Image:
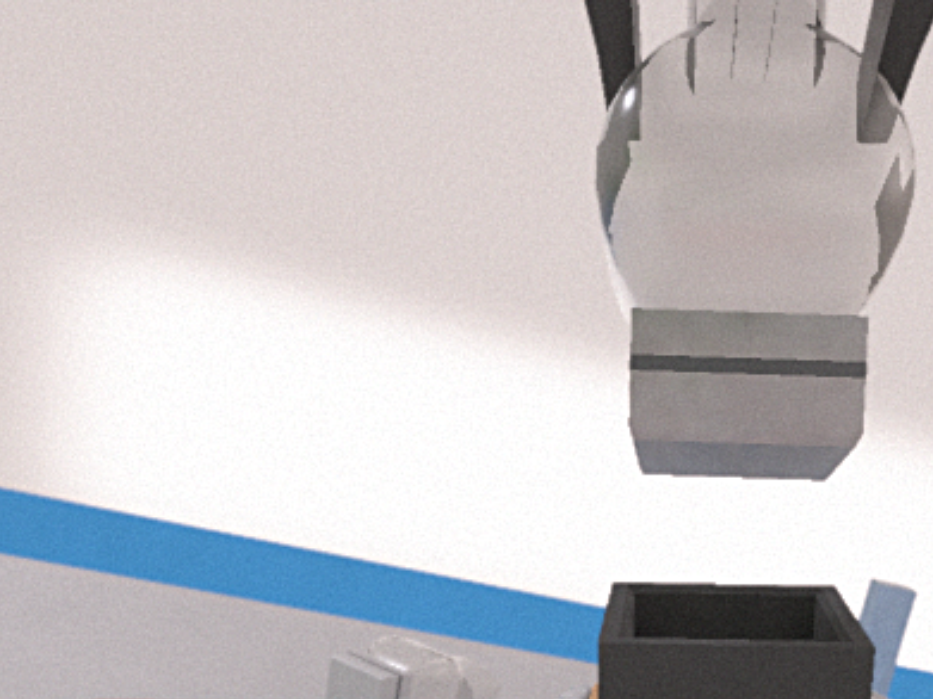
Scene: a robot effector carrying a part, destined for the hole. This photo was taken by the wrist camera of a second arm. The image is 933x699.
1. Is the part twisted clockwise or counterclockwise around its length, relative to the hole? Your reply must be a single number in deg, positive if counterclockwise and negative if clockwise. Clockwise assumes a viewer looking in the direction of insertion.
-1
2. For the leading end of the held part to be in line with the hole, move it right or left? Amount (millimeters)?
0.5 mm left
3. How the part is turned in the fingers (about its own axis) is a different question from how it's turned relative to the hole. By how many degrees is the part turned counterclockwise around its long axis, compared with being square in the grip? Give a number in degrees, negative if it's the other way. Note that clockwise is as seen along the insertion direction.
0
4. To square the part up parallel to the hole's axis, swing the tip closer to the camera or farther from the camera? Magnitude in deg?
16° farther
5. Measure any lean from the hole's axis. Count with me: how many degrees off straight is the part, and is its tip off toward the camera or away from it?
16 degrees, toward the camera.
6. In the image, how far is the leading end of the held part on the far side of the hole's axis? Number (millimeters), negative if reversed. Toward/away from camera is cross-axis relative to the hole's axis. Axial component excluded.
-5.5
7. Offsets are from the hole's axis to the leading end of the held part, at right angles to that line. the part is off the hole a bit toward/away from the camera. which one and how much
toward, 5.5 mm
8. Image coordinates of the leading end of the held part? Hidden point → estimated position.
(738, 462)
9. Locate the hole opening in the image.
(729, 610)
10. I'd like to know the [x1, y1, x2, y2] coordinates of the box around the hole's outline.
[626, 586, 844, 639]
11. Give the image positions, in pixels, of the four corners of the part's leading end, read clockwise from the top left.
(633, 439), (855, 447), (825, 481), (642, 475)
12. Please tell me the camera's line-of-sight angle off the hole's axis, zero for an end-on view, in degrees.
76
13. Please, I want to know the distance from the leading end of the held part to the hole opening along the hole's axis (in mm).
22.2
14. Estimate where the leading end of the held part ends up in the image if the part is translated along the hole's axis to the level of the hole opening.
(732, 620)
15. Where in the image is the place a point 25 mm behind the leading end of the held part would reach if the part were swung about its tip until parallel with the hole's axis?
(746, 264)
